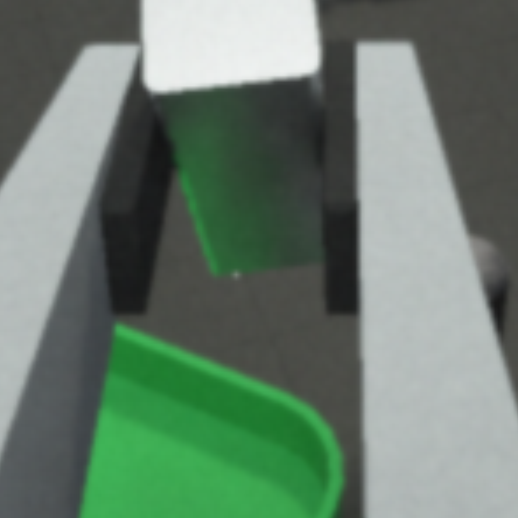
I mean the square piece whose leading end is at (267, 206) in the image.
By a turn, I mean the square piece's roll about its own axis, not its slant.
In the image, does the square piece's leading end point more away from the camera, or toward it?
away
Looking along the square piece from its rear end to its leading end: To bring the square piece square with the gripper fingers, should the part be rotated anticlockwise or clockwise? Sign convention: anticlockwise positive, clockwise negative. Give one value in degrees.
-7
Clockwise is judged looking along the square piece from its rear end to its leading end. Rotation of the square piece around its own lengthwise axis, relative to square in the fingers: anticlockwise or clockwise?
anticlockwise
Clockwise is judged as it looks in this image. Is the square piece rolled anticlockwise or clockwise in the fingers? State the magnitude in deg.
7 deg anticlockwise
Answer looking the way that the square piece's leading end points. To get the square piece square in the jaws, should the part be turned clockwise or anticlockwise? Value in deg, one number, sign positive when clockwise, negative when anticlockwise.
7
